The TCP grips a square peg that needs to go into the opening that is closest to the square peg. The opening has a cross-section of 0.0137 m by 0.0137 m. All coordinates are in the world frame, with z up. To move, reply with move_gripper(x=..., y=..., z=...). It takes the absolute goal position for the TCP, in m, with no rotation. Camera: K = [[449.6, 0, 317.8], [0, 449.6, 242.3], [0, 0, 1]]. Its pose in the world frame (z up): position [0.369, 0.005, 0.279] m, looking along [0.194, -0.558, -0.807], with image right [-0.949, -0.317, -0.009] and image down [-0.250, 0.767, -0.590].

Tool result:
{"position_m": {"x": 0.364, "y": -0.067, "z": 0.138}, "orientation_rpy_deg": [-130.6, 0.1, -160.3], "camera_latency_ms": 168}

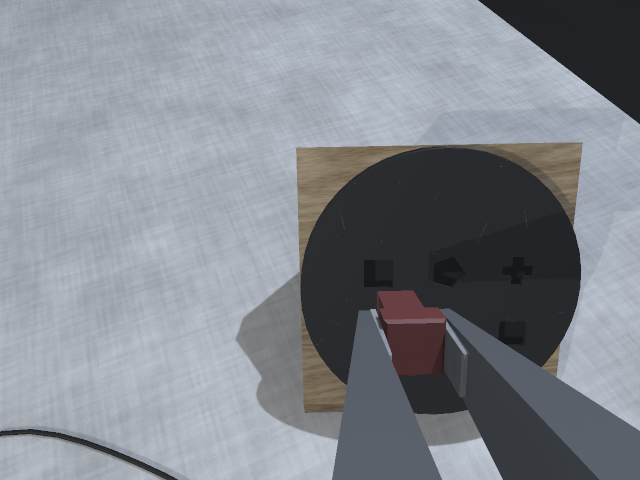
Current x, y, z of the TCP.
{"x": 0.364, "y": -0.067, "z": 0.138}
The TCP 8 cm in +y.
move_gripper(x=0.364, y=0.013, z=0.138)
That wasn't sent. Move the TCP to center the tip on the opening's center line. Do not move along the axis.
move_gripper(x=0.364, y=-0.067, z=0.138)
